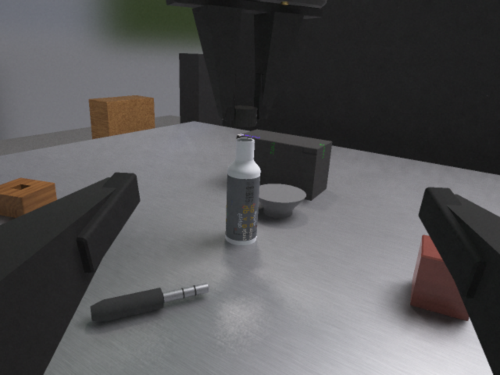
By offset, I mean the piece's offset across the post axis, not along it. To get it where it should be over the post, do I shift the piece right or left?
right

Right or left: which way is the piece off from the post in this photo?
It's off to the left.

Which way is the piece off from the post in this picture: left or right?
left
